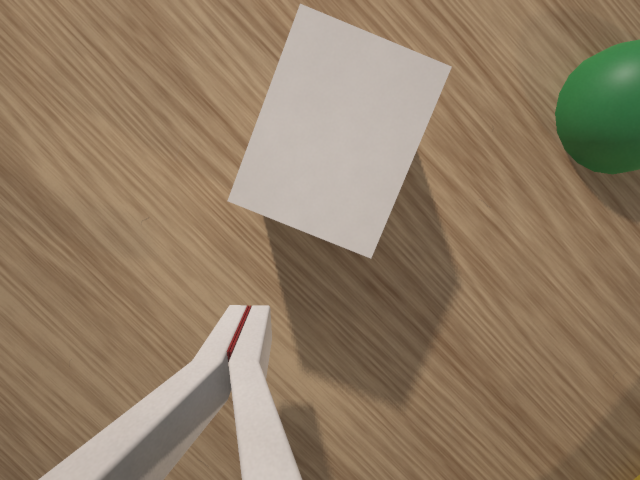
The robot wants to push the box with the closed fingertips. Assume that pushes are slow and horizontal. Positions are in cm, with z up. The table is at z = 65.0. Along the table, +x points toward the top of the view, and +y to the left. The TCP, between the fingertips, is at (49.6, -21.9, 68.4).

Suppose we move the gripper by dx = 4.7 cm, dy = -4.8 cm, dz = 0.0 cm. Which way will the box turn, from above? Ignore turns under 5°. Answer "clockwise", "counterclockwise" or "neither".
counterclockwise

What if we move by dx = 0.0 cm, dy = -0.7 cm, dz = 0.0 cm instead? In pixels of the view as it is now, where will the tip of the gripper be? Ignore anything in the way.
(270, 322)

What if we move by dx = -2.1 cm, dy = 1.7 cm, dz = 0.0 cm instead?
(208, 375)

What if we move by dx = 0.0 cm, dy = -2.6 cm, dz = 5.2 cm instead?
(316, 417)
